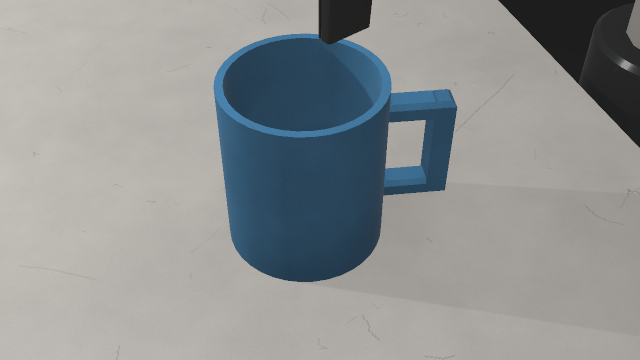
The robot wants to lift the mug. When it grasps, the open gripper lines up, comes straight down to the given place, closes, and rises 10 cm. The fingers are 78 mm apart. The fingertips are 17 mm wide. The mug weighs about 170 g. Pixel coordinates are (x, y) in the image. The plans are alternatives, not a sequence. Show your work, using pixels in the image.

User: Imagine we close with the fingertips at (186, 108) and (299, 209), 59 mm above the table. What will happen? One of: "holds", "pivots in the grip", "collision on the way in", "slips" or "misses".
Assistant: Way in: clear.
The fingers overlap it by 22 mm from their tips.
They meet a corner or a slope.
That's too steep for friction to hold.
Answer: slips

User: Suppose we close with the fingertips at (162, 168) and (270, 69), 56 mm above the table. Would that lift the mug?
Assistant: Way in: clear.
The fingers overlap it by 25 mm from their tips.
They only catch its edge, so the first finger pushes it aside.
Answer: No

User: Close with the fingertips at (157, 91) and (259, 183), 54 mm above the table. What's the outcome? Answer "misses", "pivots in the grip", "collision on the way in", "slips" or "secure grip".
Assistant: Way in: a finger hits the mug at (255, 129).
Answer: collision on the way in
